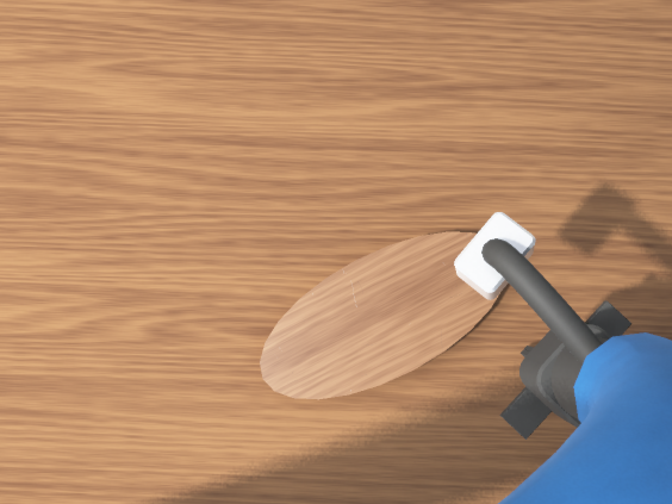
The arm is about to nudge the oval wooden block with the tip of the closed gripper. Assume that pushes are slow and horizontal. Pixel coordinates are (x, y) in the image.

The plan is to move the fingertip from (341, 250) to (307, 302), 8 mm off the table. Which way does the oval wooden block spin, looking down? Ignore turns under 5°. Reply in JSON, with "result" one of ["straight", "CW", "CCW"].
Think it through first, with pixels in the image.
In the image, it goes mostly down.
The center of mass is at (384, 314).
The push's line passes left of the center of mass.
Pushing down, left of the center of mass, turns it counterclockwise.
Answer: {"result": "CCW"}
